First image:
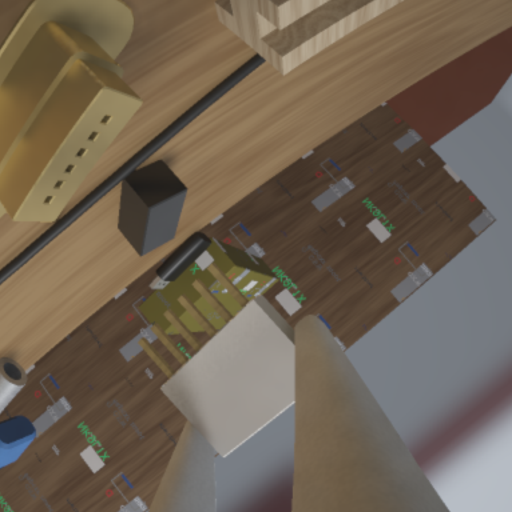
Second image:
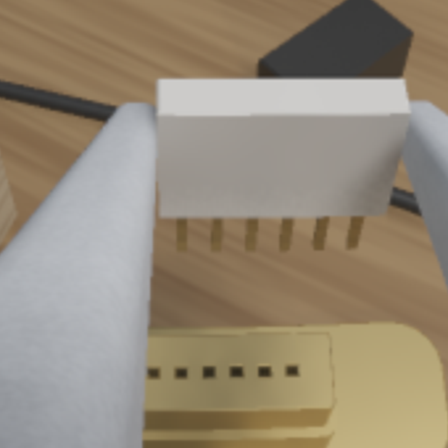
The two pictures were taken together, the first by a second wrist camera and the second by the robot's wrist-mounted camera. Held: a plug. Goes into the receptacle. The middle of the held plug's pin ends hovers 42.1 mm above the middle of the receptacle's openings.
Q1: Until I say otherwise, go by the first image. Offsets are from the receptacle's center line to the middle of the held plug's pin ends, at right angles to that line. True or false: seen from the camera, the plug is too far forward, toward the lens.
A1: False
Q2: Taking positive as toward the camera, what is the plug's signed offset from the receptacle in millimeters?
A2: -6 mm
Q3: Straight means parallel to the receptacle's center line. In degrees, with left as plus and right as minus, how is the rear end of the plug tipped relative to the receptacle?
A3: -3°
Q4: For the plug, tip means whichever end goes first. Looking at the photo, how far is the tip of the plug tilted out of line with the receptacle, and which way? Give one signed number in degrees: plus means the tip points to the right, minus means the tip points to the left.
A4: -3°
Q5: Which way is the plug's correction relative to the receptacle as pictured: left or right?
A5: Right
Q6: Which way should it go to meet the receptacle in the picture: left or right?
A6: Right
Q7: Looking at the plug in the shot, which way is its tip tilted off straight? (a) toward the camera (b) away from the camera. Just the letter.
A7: a
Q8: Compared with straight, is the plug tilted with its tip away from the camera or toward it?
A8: It's tilted with its tip toward the camera.
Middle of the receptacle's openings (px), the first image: (75, 161)
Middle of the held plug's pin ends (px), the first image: (173, 304)
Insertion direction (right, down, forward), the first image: [-0.63, -0.77, 0.11]
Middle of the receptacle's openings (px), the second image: (222, 371)
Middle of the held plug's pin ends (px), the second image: (267, 247)
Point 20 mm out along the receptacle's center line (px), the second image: (226, 330)
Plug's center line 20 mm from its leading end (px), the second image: (276, 163)
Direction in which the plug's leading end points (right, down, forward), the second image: [0.00, 0.76, 0.65]
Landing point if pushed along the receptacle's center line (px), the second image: (252, 349)
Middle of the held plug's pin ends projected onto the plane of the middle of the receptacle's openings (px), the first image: (75, 179)
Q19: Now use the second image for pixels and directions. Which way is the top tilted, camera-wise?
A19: Away from the camera.
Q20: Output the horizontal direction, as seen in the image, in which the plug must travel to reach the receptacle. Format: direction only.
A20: left
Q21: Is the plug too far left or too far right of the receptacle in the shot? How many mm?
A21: Right, 5 mm
